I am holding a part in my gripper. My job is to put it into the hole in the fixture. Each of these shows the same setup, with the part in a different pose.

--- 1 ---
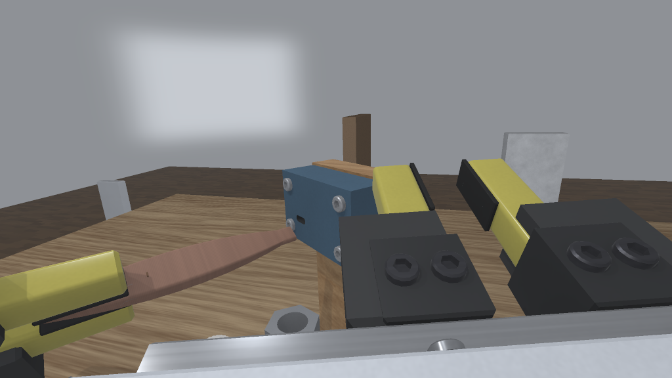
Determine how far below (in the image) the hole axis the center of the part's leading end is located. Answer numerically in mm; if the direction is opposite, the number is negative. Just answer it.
5
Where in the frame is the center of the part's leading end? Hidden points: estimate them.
[292, 233]

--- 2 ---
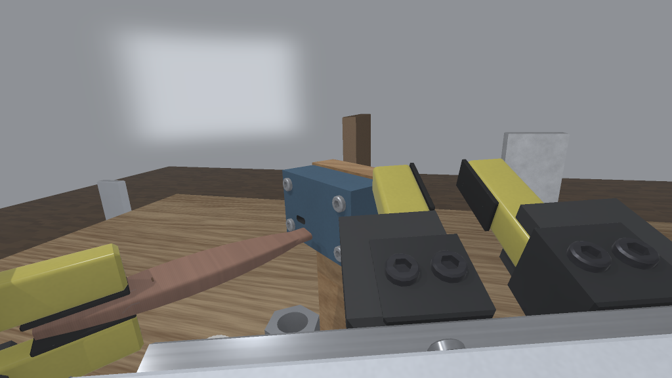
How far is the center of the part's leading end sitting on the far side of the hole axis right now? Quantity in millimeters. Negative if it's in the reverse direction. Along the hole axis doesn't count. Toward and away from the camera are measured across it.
-11
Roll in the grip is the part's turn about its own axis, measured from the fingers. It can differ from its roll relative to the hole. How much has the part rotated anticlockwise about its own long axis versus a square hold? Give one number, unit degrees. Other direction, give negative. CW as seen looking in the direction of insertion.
-10.6
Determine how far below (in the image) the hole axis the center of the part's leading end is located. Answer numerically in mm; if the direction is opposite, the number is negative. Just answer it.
6
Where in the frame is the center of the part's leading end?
[307, 233]

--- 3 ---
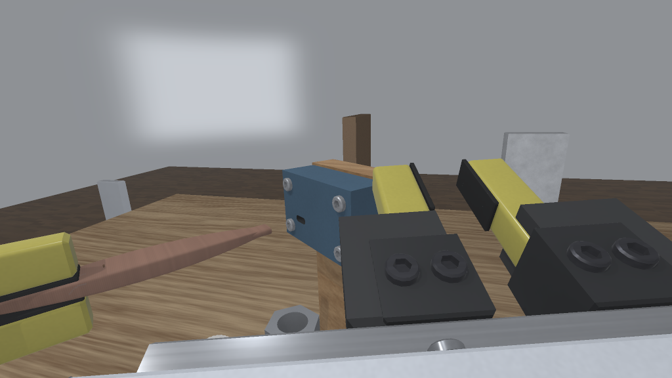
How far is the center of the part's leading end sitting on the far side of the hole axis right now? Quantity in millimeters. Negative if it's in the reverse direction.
0
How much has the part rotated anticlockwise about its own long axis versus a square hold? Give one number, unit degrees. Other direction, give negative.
0.0
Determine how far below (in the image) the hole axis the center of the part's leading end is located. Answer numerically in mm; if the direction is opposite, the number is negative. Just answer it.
0
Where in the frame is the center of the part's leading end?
[268, 228]

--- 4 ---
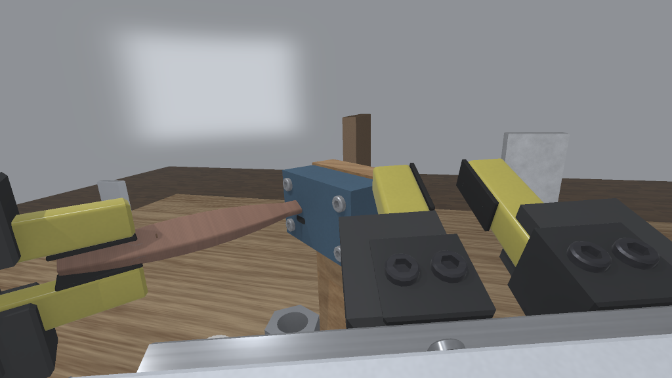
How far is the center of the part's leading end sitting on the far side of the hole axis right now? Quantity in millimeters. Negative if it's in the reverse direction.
-2
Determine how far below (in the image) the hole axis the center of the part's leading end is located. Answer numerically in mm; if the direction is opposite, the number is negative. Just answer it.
-6
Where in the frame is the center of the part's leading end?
[298, 206]

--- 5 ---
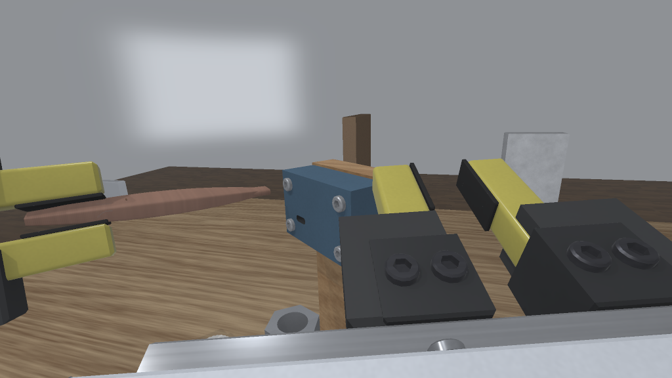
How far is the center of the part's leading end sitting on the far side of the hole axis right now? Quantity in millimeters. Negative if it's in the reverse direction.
13
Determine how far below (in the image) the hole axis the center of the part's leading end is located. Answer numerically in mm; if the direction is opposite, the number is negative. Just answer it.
-16
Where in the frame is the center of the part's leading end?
[267, 190]

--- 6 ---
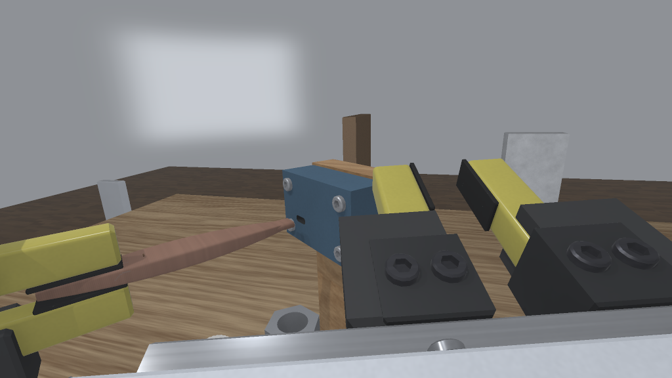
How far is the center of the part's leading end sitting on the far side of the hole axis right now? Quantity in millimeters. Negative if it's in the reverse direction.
0
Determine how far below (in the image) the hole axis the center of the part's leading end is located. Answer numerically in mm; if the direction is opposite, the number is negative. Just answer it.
0
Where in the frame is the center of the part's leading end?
[290, 222]
